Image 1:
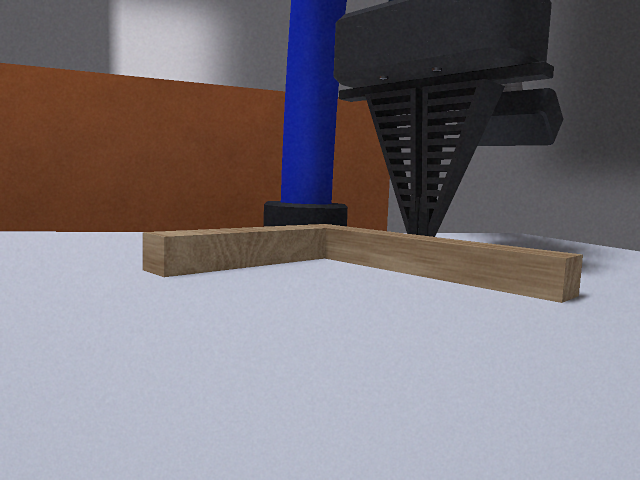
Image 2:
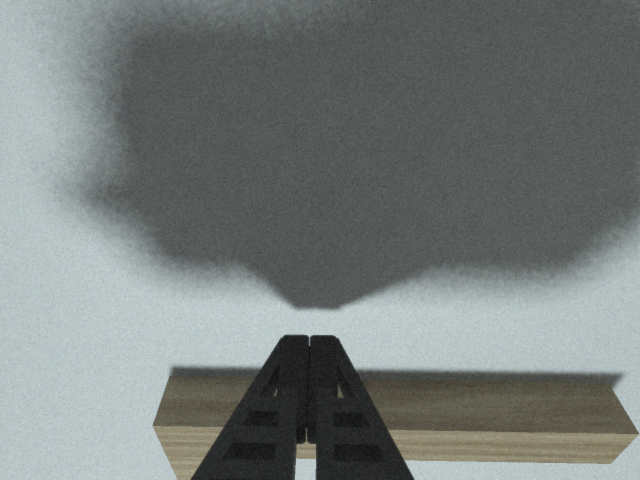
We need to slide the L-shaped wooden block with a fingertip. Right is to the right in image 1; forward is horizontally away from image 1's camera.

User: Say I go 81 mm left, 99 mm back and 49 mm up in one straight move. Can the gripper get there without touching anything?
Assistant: Yes
